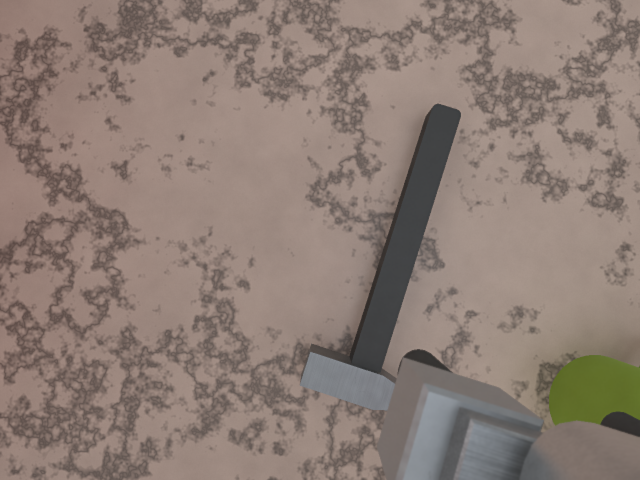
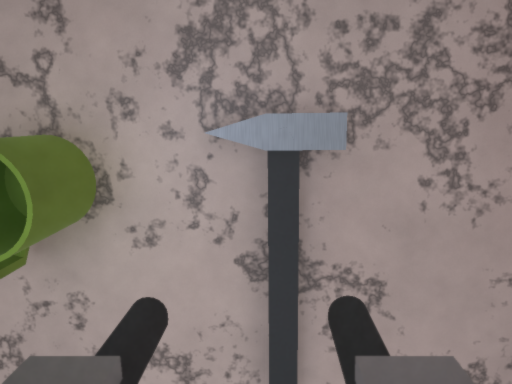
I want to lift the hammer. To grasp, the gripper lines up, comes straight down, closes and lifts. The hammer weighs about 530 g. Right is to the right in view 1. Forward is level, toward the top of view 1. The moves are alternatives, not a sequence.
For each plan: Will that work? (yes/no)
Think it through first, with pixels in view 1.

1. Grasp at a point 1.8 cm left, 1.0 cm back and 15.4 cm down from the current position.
Open fingertips: [349, 322] and [420, 344]
Their height above the table: 3.0 cm
Way in: clear.
Between the pads: nothing. They close 0.9 cm short of it.
Answer: no

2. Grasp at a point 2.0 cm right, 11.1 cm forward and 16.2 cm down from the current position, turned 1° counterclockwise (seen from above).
Open fingertips: [394, 170] and [463, 189]
Their height above the table: 2.2 cm
Way in: clear.
Between the pads: nothing. They close 0.2 cm short of it.
Answer: no
